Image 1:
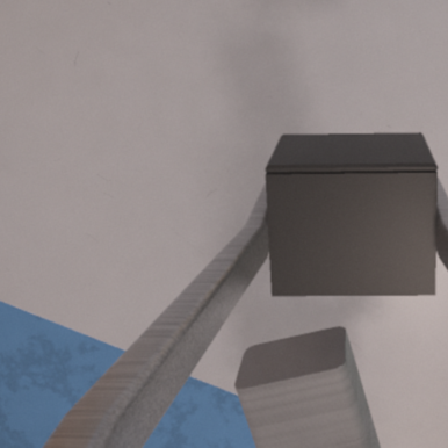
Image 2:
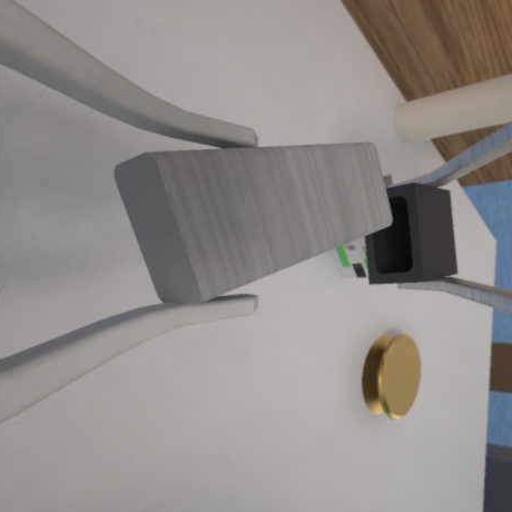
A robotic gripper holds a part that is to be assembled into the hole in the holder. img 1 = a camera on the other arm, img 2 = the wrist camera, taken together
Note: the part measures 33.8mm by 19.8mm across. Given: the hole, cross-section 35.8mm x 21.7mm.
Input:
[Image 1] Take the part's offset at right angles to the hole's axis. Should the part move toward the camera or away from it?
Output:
away
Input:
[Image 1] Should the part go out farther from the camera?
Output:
Yes
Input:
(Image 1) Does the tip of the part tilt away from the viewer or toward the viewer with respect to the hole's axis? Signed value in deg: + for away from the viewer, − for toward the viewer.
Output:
1
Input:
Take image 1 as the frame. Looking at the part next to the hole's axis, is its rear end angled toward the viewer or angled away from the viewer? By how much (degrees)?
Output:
1° toward
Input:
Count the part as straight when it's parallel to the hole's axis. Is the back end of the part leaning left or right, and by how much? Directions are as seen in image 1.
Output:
Right, 14°
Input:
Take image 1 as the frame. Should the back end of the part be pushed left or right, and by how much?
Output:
Left, 14°
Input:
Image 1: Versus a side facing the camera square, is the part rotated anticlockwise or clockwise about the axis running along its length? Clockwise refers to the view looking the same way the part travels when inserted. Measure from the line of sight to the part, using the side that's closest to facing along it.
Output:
Anticlockwise
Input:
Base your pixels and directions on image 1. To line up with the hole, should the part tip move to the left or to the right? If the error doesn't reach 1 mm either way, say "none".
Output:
Right
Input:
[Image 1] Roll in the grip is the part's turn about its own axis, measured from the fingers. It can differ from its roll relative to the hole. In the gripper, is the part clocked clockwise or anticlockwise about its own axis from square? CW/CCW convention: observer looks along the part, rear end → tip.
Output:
Anticlockwise
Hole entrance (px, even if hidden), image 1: [353, 267]
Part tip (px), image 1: [292, 355]
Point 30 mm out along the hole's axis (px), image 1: [354, 353]
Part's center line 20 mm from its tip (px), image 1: [309, 410]
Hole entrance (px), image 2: [390, 235]
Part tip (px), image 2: [365, 188]
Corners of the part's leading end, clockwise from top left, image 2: [336, 151], [375, 140], [394, 225], [356, 231]
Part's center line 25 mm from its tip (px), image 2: [322, 197]
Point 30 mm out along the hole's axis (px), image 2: [348, 236]
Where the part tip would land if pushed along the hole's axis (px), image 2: [399, 193]
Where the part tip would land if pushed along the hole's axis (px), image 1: [288, 279]
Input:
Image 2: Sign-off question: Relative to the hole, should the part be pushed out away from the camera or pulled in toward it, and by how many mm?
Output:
Out away from the camera, 3.4 mm
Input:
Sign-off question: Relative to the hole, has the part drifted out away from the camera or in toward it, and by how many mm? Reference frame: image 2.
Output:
In toward the camera, 3.4 mm
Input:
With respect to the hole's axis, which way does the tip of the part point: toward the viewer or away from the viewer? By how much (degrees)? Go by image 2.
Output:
2° away
